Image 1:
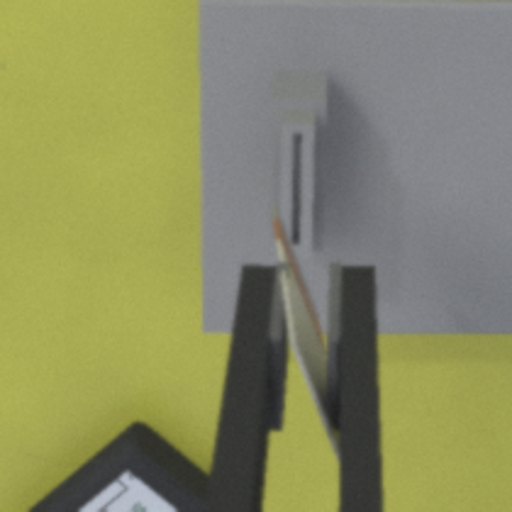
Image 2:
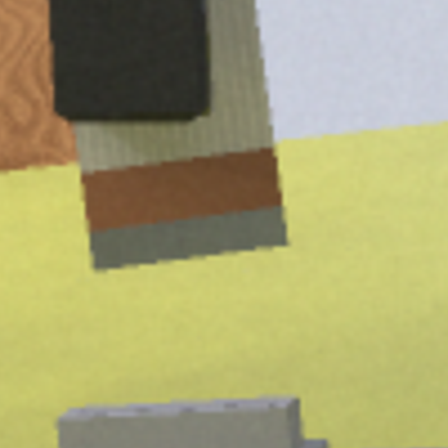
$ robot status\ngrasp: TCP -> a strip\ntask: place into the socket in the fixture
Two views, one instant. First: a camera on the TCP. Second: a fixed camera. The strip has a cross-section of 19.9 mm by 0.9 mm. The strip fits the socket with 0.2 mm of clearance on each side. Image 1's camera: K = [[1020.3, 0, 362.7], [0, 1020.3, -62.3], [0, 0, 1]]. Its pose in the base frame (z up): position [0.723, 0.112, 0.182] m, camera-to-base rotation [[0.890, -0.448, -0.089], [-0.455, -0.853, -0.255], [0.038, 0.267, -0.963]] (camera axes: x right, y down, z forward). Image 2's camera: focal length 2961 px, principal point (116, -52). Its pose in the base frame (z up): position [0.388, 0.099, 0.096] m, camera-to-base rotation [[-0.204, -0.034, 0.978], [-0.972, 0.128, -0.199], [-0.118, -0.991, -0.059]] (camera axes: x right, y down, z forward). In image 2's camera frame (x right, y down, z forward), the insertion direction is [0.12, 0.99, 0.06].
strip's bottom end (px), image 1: (295, 261)
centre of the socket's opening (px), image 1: (296, 191)
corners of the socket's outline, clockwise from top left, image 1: (293, 134), (301, 134), (299, 246), (292, 246)
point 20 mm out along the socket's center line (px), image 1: (293, 261)
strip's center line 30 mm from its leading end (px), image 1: (316, 390)
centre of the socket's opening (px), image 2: (176, 407)
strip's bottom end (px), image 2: (190, 258)
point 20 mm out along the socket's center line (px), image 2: (153, 213)
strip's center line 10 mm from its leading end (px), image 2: (177, 160)
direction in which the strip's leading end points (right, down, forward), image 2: [0.13, 0.99, -0.06]
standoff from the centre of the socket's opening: 15.1 mm
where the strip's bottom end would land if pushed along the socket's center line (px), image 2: (208, 405)
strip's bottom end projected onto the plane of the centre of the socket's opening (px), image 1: (297, 209)
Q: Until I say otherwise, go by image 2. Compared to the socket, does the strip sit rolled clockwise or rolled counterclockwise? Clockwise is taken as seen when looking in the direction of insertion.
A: counterclockwise
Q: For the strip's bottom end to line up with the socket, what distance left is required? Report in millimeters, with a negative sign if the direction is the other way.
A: 3.2
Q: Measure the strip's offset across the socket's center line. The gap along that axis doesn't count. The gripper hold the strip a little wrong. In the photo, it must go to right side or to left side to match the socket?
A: Left side
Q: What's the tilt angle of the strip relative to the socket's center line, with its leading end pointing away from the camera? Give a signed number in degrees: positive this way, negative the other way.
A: -7
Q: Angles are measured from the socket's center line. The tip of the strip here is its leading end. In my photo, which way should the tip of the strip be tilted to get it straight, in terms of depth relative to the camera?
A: Away from the camera
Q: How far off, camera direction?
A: 0.8 mm too close to the camera.
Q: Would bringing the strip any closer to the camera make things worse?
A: Yes
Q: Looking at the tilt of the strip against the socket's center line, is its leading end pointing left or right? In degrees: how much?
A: right, 1°
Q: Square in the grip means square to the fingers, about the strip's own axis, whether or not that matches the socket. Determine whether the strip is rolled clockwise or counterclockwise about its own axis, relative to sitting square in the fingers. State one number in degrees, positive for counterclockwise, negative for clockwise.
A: 19
